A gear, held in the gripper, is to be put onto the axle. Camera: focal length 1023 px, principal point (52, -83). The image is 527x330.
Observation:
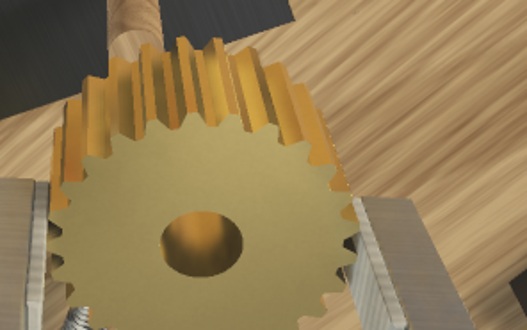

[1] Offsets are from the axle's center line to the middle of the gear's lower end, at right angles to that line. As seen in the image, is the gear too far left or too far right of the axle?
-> Too far right
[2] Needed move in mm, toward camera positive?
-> 1.3 mm
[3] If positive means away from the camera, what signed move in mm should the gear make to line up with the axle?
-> -1.3 mm
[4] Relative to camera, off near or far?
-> Far
